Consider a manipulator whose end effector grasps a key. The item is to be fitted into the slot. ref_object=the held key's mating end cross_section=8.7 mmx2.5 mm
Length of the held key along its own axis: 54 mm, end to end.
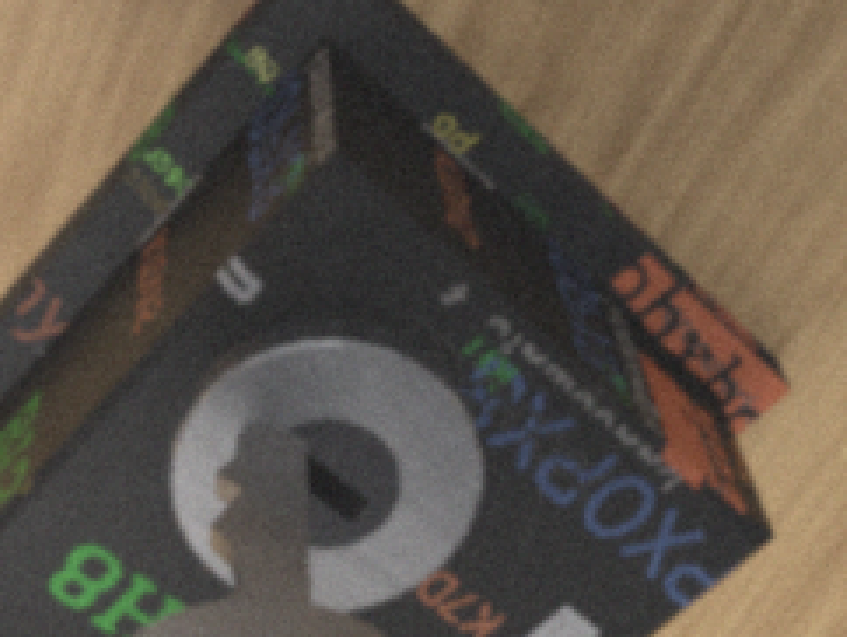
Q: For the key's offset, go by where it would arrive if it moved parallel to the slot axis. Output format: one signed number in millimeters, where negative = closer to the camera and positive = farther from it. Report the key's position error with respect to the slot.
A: -6.4
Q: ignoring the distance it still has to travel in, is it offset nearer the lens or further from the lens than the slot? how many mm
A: nearer the lens, 6.4 mm
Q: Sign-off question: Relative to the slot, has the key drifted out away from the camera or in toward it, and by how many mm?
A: In toward the camera, 6.4 mm
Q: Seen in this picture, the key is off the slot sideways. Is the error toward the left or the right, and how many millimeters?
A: Toward the left, 6.4 mm
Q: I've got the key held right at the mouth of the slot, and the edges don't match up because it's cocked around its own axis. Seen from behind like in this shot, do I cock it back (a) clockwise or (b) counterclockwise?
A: a
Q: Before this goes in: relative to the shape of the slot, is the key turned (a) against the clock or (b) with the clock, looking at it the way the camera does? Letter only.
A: a
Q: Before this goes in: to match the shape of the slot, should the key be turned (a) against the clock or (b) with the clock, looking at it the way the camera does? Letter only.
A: b
